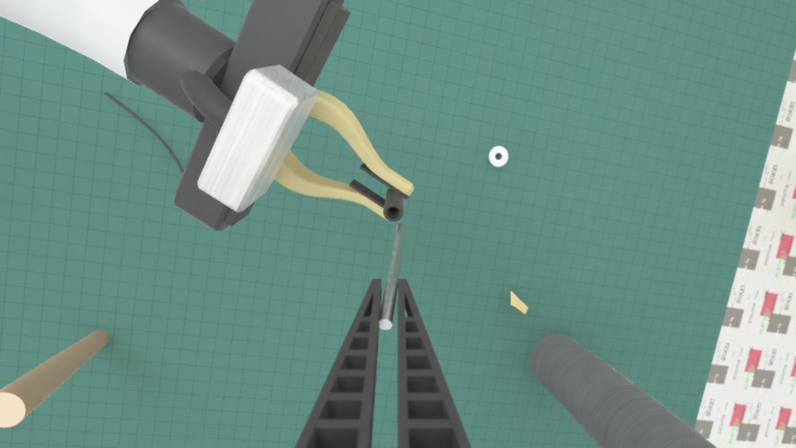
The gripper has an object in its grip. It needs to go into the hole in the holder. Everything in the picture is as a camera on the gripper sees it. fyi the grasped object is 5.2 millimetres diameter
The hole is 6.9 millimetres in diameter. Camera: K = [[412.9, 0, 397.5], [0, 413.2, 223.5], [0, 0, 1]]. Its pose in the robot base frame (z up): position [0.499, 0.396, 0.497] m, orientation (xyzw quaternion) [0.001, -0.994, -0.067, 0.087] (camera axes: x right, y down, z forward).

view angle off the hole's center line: 24.5 degrees
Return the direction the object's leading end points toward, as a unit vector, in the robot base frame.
[-0.25, -0.38, -0.89]
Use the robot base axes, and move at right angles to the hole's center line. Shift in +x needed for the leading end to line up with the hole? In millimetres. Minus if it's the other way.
5
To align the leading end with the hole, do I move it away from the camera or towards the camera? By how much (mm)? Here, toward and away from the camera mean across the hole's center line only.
5 mm towards
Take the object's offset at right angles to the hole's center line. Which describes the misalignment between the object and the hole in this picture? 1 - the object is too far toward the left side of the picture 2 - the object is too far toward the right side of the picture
2
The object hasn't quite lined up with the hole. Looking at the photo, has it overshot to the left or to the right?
It has overshot to the right.
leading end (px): [401, 227]
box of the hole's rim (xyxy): [386, 206, 399, 218]
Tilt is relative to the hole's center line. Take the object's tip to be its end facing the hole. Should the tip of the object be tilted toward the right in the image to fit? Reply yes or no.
no
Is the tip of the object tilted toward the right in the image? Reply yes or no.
yes
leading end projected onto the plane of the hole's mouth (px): [402, 223]
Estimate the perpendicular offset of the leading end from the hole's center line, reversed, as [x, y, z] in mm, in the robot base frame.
[4.9, -5.5, 0.8]
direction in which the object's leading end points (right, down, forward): [0.10, -0.50, 0.86]
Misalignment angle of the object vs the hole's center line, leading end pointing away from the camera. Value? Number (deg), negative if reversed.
-4.6
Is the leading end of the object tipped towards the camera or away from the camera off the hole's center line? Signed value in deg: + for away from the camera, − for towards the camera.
-4.6
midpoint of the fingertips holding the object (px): [389, 285]
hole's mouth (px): [393, 212]
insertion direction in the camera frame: [0.04, -0.43, 0.90]
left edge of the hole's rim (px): [386, 212]
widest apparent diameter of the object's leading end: 10 px
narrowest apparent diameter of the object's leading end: 9 px
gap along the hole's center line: 5 mm
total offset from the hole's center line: 7 mm
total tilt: 5.2 degrees
